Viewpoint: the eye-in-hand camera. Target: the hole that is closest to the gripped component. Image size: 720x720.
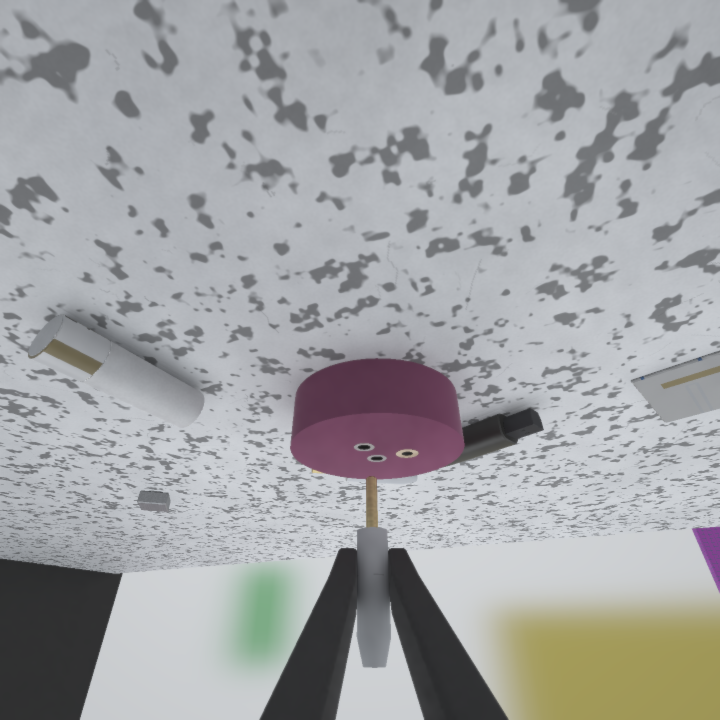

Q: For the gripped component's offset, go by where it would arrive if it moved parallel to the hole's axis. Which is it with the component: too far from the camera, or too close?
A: Too close to the camera, 1.7 mm.
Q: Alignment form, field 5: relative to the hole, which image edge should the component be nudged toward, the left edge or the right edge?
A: Right edge
